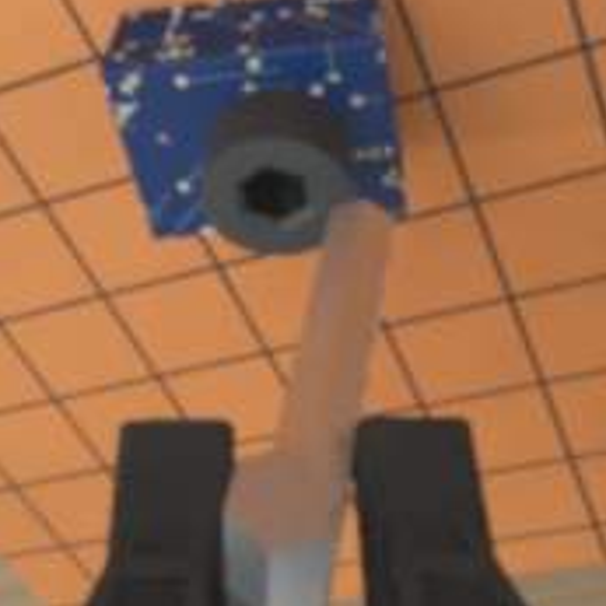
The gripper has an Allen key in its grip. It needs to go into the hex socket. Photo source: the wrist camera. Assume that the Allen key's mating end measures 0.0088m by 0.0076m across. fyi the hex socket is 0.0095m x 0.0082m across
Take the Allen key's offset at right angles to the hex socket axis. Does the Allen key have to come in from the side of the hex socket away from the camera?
No
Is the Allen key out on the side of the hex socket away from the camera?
No
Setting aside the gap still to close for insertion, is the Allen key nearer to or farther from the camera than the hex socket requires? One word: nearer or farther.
nearer
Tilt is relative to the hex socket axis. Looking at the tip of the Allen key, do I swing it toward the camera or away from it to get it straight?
Away
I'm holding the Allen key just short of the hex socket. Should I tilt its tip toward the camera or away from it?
Away from the camera.
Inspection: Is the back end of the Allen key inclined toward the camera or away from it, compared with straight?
The back end is inclined 1.7° away from the camera.
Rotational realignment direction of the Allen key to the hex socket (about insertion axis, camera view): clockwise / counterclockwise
counterclockwise
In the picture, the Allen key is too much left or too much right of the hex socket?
Too much right
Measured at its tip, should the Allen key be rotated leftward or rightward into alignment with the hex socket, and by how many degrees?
Leftward, 8.9°
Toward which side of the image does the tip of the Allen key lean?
Right
